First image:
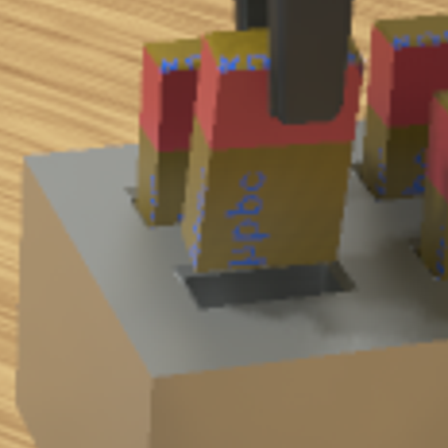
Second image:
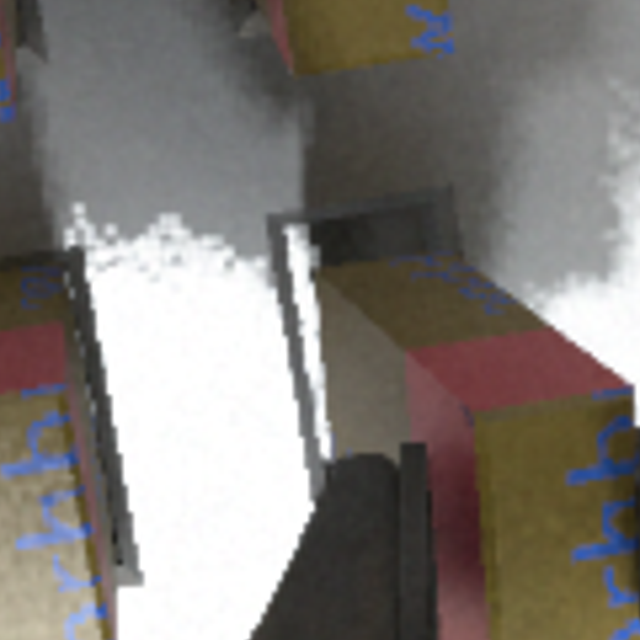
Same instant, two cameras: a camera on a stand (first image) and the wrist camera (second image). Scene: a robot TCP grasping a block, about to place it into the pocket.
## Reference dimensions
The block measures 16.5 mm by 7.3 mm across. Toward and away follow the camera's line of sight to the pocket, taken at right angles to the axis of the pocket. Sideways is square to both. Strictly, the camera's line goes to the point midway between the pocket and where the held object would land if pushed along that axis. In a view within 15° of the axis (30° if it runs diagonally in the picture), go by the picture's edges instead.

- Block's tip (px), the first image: (258, 250)
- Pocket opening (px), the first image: (264, 278)
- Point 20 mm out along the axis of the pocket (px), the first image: (274, 120)
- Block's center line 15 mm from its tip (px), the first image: (272, 141)
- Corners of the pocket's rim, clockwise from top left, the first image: (182, 270), (323, 253), (347, 286), (204, 304)
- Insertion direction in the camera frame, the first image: [-0.04, 0.92, 0.39]
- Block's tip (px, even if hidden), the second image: (391, 409)
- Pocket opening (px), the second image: (385, 371)
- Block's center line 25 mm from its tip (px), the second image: (547, 561)
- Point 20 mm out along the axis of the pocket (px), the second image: (438, 495)
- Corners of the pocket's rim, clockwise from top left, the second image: (287, 230), (436, 206), (478, 506), (334, 532)
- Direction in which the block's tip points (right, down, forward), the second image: [-0.37, -0.24, 0.90]
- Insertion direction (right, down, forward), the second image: [-0.22, -0.28, 0.94]
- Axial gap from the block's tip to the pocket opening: 3.6 mm
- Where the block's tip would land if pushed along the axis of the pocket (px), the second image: (383, 388)
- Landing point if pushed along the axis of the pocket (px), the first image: (256, 278)
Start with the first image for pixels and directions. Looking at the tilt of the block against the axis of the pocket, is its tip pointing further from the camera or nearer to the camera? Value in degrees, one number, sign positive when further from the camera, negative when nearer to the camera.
8
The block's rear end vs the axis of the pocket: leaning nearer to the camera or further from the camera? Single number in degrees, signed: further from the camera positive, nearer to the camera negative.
-8
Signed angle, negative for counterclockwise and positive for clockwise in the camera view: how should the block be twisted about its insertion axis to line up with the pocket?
-4°
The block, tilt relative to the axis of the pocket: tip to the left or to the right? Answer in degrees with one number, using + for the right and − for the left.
-3
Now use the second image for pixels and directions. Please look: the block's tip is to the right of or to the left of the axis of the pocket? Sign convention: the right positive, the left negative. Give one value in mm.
-0.4
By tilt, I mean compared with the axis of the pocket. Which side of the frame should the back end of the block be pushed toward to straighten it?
Left
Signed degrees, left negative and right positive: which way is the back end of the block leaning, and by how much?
+9°
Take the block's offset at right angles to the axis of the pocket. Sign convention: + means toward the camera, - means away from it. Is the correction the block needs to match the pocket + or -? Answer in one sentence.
The correction is +.
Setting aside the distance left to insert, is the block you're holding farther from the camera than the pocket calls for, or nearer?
Farther
